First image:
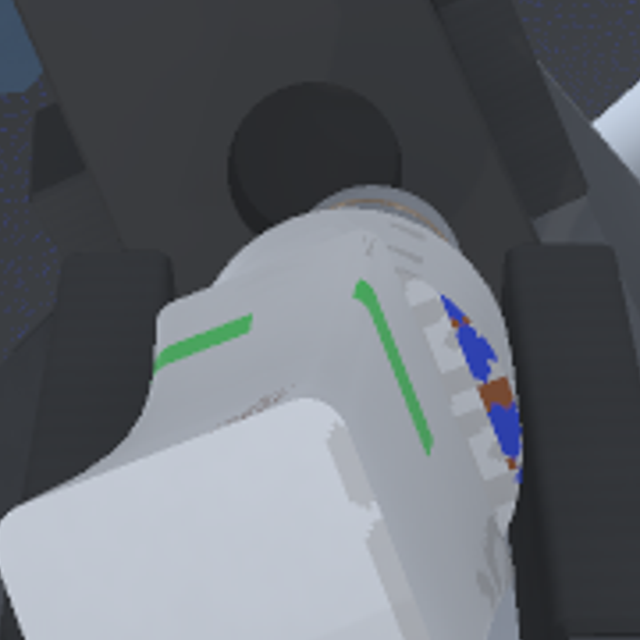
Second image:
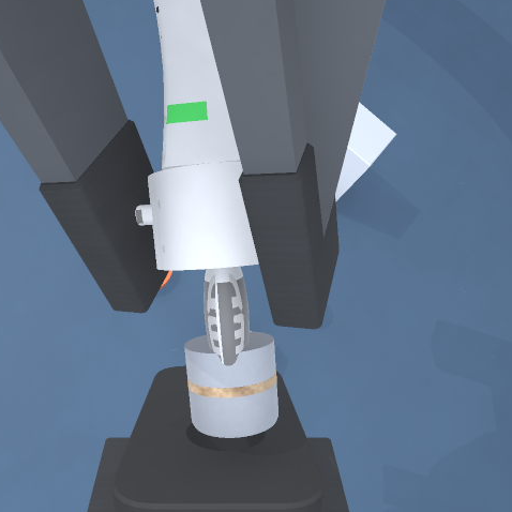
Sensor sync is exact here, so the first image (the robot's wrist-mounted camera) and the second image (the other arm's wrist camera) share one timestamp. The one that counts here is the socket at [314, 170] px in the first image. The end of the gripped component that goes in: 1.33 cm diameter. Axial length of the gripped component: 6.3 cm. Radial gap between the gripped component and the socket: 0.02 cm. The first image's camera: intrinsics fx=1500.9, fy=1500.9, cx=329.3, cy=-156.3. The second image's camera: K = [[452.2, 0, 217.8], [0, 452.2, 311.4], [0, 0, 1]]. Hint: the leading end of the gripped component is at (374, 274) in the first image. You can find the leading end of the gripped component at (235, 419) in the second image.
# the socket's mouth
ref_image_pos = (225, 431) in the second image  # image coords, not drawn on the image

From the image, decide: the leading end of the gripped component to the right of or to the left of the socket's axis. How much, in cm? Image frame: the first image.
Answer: Right, 0.45 cm

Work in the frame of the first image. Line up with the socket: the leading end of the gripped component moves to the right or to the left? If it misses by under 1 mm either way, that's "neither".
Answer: Left

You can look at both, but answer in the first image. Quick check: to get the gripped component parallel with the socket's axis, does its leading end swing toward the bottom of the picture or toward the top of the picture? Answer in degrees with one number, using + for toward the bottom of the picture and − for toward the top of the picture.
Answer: 0.5

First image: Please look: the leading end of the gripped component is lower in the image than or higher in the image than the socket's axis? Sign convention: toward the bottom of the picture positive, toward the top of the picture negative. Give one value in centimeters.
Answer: 0.67

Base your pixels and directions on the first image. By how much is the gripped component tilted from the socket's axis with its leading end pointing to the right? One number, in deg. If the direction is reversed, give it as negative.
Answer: 4.9

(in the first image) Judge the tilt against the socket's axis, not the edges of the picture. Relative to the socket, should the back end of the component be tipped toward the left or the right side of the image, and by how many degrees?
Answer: Toward the right side, 4.9 degrees

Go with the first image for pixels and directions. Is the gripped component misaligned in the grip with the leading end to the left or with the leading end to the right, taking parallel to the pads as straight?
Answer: Right
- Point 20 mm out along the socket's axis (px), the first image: (311, 219)
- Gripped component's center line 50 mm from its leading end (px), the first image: (303, 563)
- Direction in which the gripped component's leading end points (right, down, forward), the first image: [0.09, 0.05, 0.99]
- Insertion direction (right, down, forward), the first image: [0.00, 0.06, 1.00]
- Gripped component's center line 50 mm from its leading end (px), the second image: (207, 68)
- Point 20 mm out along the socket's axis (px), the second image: (226, 318)
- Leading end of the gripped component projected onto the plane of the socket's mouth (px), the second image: (235, 454)
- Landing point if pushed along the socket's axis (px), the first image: (372, 257)

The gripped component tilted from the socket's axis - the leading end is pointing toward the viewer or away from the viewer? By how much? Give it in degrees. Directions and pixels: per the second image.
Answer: Toward, 1.4°

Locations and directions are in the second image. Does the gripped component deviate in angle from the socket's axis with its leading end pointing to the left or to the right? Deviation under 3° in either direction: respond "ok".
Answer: Right

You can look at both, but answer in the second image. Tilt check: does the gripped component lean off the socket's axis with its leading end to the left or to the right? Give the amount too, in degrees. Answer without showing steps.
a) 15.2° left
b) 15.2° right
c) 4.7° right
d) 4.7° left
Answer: c
